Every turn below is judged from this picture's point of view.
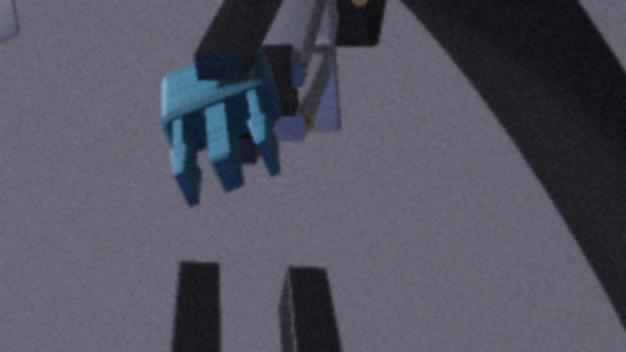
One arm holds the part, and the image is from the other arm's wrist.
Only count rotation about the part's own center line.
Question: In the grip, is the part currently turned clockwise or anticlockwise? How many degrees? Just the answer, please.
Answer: anticlockwise, 15 degrees

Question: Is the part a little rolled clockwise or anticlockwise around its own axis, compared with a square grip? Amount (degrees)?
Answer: anticlockwise, 15 degrees
